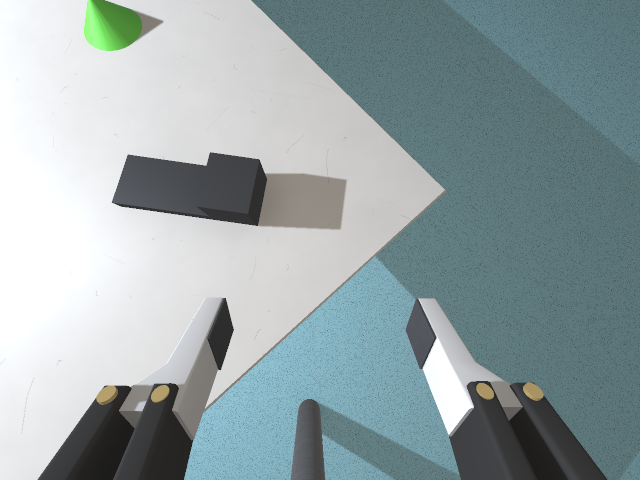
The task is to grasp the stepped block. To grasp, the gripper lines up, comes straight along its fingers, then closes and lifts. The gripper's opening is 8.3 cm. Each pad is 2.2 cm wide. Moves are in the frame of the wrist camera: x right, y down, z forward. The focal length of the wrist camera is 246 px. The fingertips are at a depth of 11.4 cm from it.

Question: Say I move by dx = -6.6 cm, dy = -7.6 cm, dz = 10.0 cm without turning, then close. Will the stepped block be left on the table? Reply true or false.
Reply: false

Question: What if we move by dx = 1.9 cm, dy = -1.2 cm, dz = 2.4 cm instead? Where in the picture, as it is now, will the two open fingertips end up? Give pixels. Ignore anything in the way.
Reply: (279, 279) and (427, 280)

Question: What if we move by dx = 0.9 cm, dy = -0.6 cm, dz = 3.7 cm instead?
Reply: (267, 286) and (403, 287)
